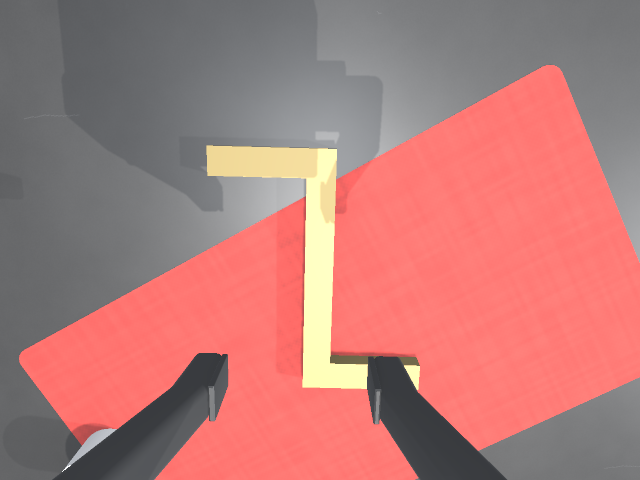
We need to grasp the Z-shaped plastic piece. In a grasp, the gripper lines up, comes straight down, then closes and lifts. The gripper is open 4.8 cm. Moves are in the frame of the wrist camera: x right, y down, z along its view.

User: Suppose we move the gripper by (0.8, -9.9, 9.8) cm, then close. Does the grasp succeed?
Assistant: No.
